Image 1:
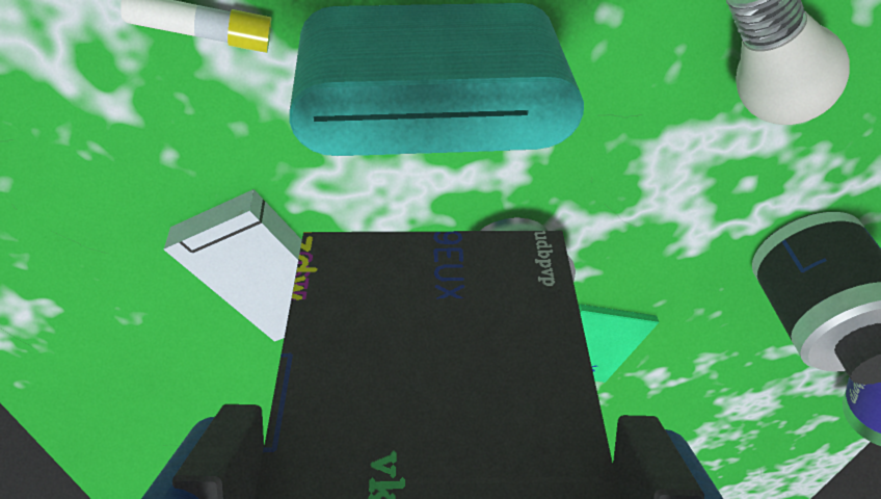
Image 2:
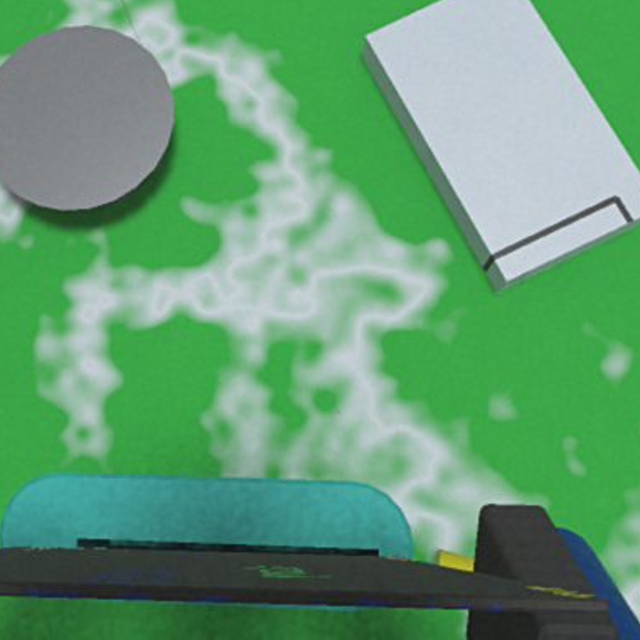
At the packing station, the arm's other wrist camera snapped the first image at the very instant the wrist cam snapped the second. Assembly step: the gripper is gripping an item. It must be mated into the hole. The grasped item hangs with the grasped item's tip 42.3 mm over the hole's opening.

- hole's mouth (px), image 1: x=422, y=115
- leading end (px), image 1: x=433, y=232
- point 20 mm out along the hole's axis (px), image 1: x=427, y=165
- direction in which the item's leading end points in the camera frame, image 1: [-0.02, -0.72, 0.69]
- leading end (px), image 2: x=205, y=554
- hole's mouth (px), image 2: x=225, y=548
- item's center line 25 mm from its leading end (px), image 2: x=199, y=560
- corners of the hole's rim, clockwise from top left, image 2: x=80, y=538, x=374, y=549, x=374, y=558, x=80, y=547
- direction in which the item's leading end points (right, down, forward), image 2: [0.04, 0.27, 0.96]
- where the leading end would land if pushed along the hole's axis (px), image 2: x=226, y=549
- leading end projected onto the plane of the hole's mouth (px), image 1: x=421, y=115
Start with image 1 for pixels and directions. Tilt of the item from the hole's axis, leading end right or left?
right
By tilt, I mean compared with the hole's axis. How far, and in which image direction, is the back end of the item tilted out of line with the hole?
3° to the left
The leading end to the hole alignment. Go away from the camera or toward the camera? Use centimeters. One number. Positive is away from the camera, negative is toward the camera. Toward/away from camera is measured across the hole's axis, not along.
0.0
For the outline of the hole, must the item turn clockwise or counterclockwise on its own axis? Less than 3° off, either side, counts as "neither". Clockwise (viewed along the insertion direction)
neither
